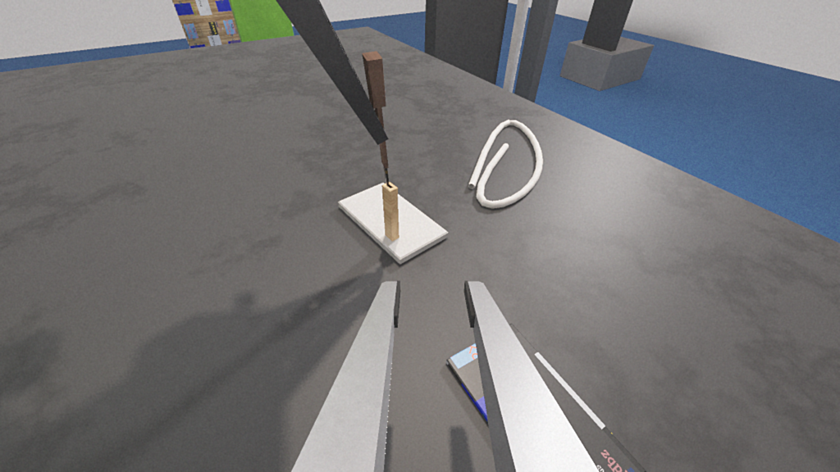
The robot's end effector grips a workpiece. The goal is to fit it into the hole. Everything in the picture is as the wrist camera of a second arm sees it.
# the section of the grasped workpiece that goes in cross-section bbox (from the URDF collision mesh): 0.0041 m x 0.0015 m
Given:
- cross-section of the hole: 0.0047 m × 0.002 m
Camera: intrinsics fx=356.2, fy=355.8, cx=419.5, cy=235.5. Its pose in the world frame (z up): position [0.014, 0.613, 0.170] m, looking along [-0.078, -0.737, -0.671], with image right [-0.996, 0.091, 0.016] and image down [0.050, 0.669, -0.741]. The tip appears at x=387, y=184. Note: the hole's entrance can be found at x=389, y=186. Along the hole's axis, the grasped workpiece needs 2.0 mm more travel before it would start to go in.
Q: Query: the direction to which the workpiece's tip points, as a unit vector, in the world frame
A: [-0.05, -0.03, -1.00]
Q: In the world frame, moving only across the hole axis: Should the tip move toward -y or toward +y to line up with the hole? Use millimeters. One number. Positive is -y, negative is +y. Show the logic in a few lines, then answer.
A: Move to the right ≈ 1.3 mm, along [-1.00, 0.00, 0.00]
Move further from the camera ≈ 0.7 mm, along [0.00, -1.00, 0.00]
y: 1.3 × 0.0 + 0.7 × -1.0 = -0.7 mm
Answer: +0.7
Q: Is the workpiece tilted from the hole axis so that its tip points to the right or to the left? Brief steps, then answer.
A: Tip at x=387, y=184
50 mm back along its center line: x=377, y=103
If it were straight, that would be at x=382, y=101
The difference has a component of 5.3 px to the left
At about 1.99 px/mm, that's 5.3 / 1.99 = 2.7 mm
Its upper end leans asin(2.7 / 50) = 3° that way, so its tip points to the right
Answer: Right
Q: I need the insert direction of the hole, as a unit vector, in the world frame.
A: [0.00, 0.00, -1.00]
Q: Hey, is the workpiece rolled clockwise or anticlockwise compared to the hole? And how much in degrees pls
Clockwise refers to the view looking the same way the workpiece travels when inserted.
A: Can't tell exactly from this view: somewhere between 29° clockwise and 32° anticlockwise. I'd look again from closer, or from another side.
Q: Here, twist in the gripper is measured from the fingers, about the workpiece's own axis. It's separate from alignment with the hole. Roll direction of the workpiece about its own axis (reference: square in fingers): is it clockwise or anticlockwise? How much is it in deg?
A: Unclear from this view: probably between 47° clockwise and 15° anticlockwise. I'd look again from closer, or from another side.
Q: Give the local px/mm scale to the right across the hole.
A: 1.7
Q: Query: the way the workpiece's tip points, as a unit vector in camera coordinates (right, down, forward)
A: [0.03, 0.72, 0.70]
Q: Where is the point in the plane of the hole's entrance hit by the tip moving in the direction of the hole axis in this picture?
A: x=387, y=186
